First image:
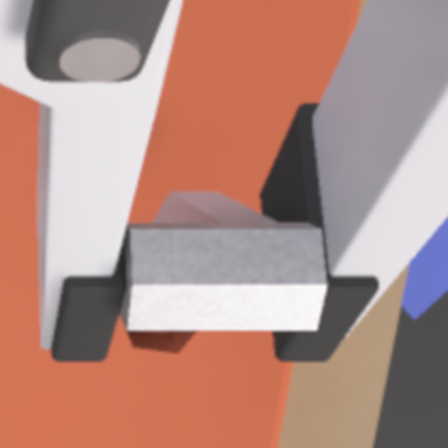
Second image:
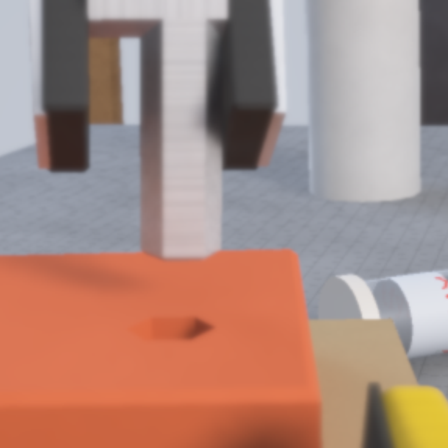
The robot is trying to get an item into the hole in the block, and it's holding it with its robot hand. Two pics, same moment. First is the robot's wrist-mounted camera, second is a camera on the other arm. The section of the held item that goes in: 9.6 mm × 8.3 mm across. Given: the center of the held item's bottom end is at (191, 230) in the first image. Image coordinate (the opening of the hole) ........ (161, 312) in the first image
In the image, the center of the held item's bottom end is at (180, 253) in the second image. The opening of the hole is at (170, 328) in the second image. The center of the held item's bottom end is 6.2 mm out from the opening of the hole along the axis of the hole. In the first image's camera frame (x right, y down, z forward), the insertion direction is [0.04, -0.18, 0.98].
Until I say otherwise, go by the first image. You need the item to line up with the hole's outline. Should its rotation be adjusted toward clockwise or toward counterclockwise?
It should be adjusted toward clockwise.
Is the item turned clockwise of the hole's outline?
No.
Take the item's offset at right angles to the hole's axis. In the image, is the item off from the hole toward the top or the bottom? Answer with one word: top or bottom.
top
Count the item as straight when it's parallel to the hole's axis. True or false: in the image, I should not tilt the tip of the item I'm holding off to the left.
True
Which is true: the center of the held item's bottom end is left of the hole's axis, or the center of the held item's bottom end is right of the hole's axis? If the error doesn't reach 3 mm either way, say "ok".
ok
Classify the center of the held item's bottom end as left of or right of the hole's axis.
right
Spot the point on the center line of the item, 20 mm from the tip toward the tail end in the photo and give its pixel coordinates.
(228, 257)
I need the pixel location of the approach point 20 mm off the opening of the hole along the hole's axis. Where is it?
(185, 348)
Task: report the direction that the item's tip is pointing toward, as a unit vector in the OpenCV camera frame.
[0.00, -0.19, 0.98]
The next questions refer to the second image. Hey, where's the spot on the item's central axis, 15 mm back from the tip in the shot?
(181, 129)
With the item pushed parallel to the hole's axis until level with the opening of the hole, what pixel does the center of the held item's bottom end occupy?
(182, 303)
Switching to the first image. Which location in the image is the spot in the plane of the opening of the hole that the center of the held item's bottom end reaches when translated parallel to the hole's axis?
(183, 224)
